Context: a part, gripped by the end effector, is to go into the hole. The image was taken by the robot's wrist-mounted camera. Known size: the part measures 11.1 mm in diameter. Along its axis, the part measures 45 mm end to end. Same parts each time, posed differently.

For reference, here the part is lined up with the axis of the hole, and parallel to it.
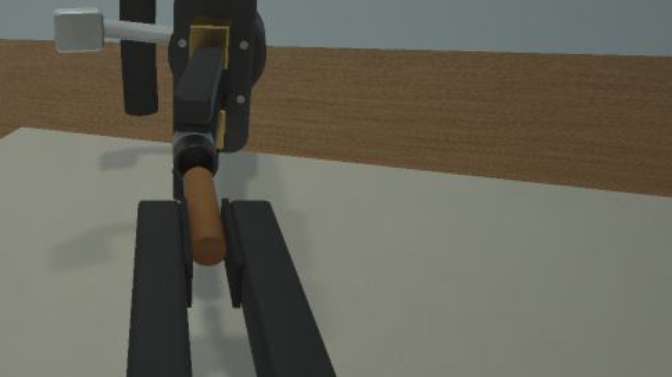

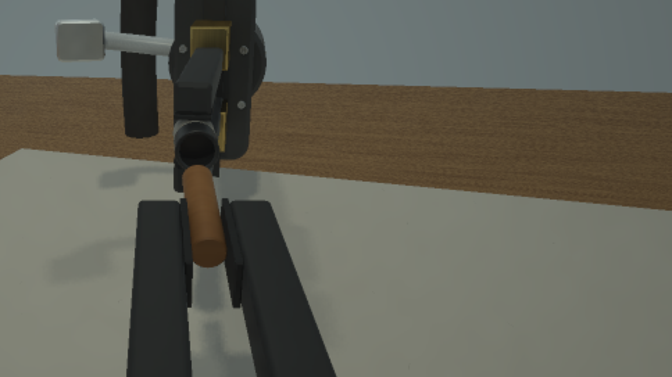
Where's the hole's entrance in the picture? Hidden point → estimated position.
(197,152)

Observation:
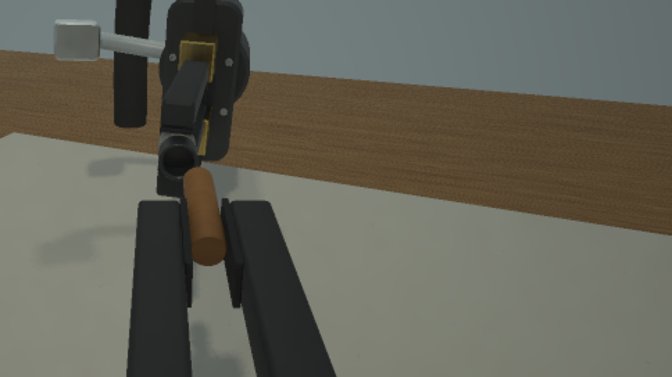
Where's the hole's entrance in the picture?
(178,162)

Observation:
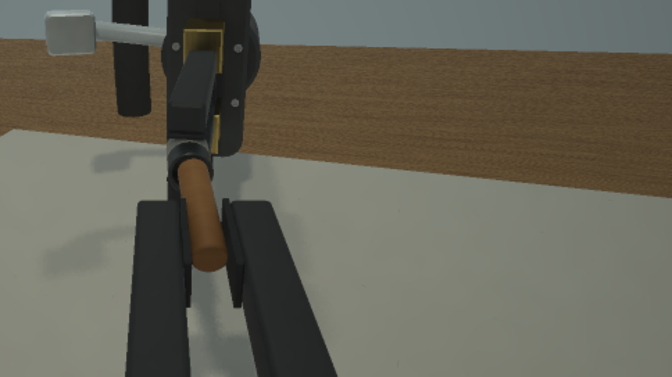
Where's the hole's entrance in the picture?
(190,174)

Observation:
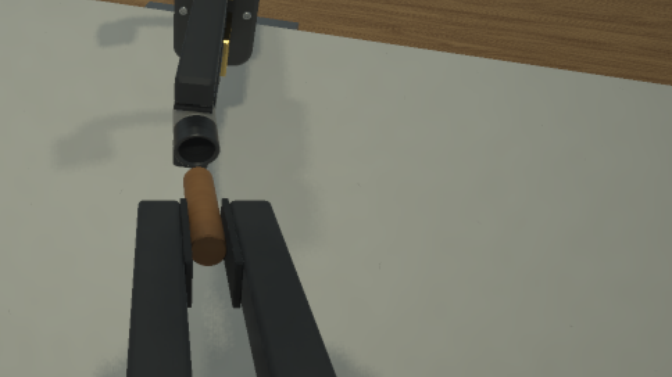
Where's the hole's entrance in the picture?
(196,151)

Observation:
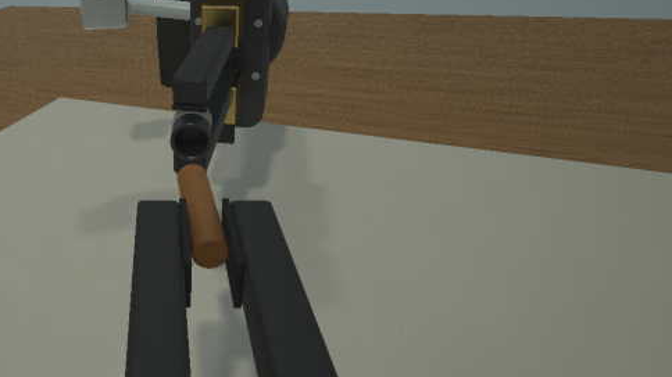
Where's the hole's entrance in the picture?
(190,142)

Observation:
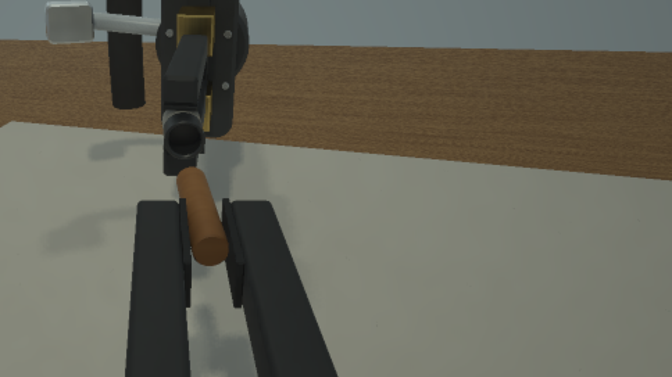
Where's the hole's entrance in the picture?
(184,140)

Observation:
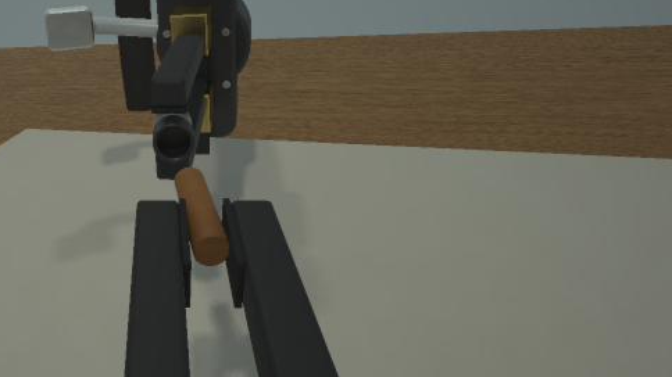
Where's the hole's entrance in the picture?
(173,143)
